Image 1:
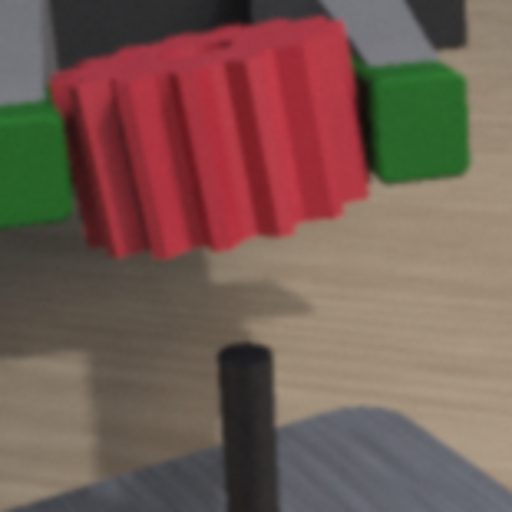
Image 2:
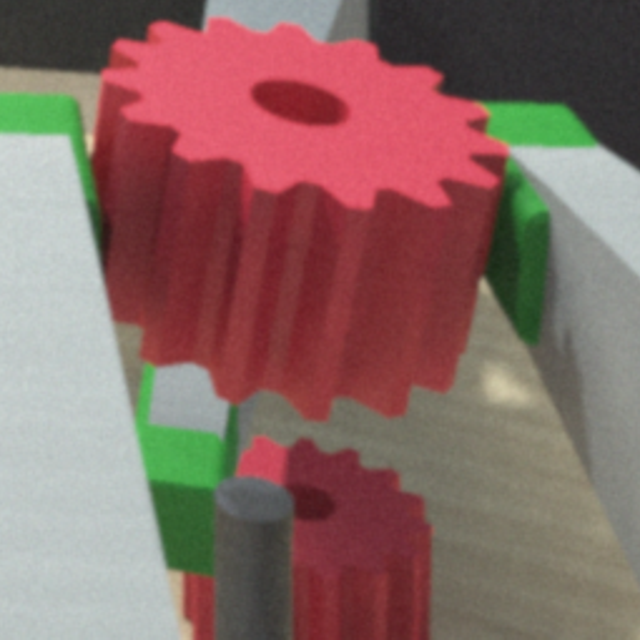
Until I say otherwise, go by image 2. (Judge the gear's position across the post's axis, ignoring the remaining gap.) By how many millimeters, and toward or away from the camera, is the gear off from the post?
0.7 mm away from the camera.
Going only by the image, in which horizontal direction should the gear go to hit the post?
Leftward
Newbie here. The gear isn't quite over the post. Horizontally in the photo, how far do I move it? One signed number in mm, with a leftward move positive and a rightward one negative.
+0.8 mm
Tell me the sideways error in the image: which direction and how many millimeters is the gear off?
Right, 0.8 mm
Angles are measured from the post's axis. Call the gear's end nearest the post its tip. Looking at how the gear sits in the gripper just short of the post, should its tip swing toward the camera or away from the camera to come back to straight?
Its tip should swing 5° toward the camera.
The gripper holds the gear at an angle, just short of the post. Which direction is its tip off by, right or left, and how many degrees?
Left, 9 degrees
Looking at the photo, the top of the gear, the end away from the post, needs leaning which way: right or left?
left
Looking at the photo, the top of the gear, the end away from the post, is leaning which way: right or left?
right
